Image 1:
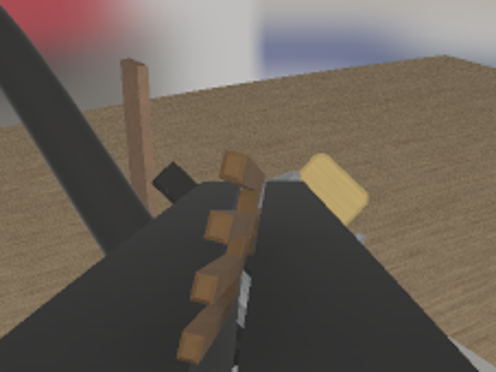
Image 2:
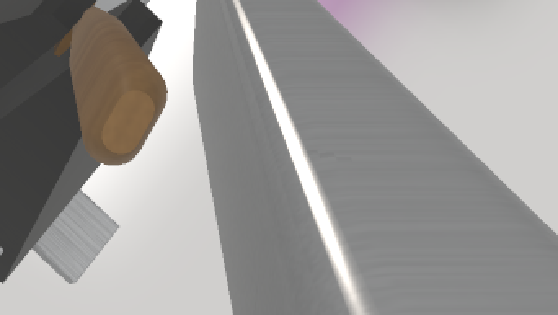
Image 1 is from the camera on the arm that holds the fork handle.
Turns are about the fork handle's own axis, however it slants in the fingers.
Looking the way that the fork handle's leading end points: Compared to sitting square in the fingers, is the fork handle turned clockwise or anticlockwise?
clockwise
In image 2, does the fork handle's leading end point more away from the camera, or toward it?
toward
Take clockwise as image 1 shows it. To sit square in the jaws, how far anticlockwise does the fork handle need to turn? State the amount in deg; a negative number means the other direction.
14
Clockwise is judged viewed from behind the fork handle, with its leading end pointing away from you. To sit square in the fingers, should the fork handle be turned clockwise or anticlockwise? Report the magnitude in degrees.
14 deg anticlockwise
